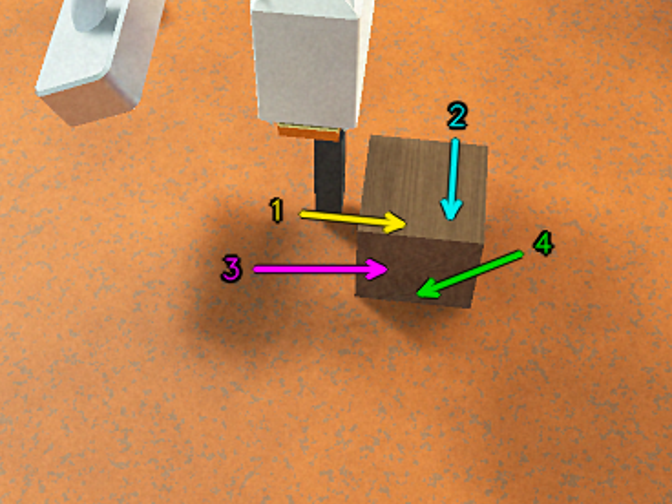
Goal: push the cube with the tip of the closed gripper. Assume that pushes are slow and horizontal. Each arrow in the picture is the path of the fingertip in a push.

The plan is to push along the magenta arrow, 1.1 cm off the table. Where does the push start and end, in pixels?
From (256, 269) to (383, 269)

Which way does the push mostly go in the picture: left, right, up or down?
right

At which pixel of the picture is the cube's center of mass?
(420, 222)

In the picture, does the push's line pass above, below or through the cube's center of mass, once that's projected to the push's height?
Below it

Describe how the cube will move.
It slides, and turns counterclockwise by about 10° (seen from above).
